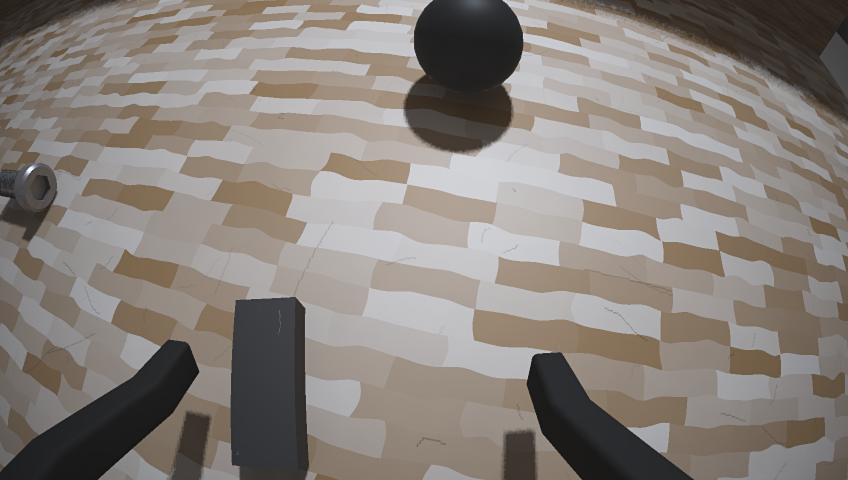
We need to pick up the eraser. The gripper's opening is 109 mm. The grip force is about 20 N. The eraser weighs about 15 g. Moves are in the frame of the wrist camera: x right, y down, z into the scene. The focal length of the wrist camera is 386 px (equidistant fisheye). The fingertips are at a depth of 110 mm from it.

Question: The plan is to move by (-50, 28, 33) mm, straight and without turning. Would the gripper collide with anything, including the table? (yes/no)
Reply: yes

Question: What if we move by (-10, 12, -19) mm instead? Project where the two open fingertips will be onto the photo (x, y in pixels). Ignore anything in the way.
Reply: (145, 405) and (509, 435)

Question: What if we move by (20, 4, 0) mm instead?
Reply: (245, 376) and (586, 378)
